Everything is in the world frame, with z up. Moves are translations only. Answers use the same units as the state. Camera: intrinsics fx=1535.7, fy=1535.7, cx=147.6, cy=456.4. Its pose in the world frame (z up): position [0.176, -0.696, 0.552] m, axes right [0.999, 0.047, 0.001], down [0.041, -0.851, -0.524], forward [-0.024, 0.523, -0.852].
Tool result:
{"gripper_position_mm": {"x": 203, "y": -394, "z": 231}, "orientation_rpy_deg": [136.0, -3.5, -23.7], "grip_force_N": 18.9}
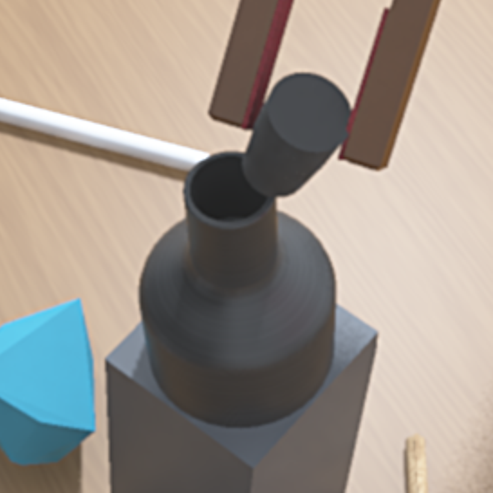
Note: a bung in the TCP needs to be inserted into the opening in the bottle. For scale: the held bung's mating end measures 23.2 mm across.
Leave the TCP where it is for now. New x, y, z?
{"x": 203, "y": -394, "z": 231}
